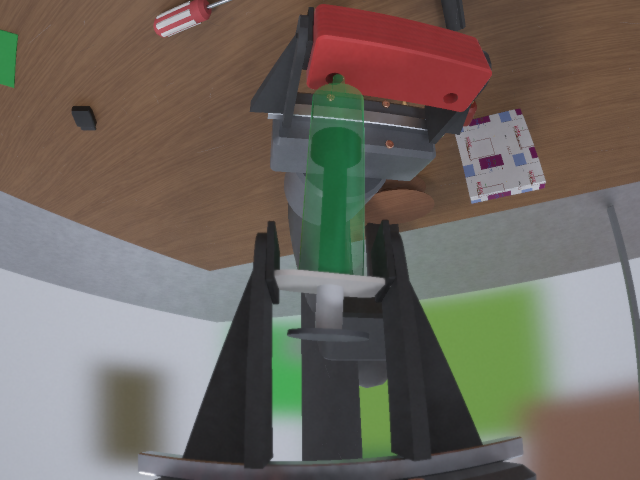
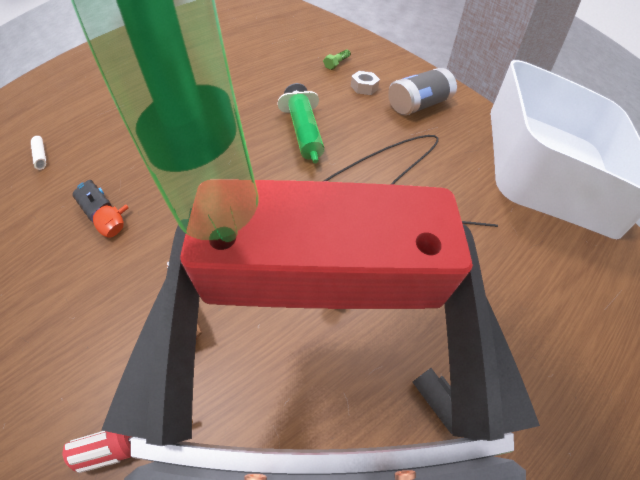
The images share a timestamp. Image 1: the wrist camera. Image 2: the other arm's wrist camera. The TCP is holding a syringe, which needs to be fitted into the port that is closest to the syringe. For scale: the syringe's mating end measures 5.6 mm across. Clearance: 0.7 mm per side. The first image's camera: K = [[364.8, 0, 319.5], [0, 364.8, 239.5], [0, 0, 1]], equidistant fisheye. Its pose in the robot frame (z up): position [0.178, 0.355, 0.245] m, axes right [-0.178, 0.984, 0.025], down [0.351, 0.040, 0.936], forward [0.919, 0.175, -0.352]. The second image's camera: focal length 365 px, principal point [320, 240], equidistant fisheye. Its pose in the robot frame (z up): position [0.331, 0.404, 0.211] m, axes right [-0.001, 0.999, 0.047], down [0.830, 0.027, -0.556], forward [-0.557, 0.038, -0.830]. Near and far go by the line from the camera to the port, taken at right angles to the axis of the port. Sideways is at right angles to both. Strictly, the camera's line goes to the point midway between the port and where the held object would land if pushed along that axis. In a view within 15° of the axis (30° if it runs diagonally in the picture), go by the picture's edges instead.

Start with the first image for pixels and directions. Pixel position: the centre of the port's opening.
[334, 79]
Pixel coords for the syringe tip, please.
[338, 78]
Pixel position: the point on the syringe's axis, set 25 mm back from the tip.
[337, 125]
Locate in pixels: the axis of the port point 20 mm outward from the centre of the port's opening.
[337, 115]
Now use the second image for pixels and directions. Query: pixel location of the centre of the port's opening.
[222, 238]
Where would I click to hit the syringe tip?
[228, 234]
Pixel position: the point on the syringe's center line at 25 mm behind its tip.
[200, 164]
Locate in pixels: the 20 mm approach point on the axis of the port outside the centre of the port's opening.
[206, 184]
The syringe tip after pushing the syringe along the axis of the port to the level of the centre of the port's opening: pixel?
[229, 235]
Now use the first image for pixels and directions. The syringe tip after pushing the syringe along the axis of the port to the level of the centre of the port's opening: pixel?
[338, 77]
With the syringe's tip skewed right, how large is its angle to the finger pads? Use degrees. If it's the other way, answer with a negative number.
+4
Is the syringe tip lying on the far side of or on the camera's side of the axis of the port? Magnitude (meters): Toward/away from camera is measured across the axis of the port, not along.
0.0005 m to the camera's side
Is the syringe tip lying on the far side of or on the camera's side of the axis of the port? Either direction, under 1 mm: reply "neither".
neither
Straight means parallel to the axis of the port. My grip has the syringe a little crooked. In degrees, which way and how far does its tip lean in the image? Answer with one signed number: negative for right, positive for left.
-5°
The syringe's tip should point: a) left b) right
a
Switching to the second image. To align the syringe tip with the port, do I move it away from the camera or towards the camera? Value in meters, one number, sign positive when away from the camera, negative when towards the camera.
-0.0003
